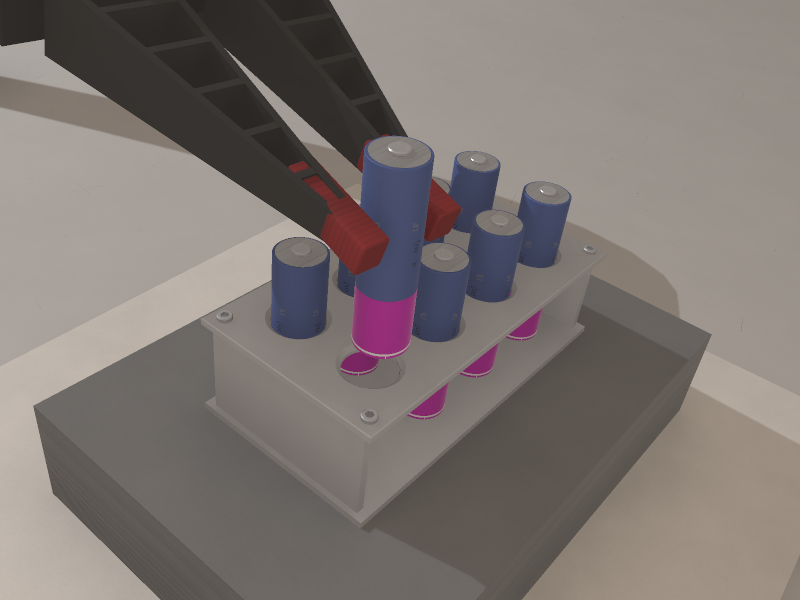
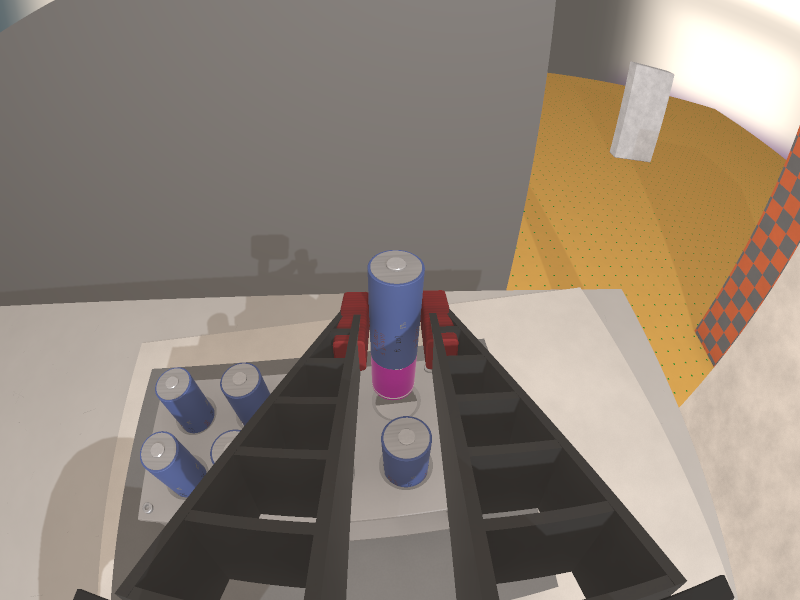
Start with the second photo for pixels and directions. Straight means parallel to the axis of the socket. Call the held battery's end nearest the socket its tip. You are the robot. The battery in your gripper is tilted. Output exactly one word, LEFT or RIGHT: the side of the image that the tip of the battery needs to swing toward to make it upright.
RIGHT

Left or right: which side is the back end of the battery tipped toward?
Right

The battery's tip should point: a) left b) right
b

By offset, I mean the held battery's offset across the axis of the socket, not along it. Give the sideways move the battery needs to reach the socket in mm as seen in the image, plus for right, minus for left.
+1.2 mm

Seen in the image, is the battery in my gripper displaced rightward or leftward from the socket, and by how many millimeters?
Leftward, 1.2 mm

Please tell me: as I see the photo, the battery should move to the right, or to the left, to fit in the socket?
To the right

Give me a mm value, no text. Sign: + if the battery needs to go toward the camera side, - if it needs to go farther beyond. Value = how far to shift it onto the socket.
2.0
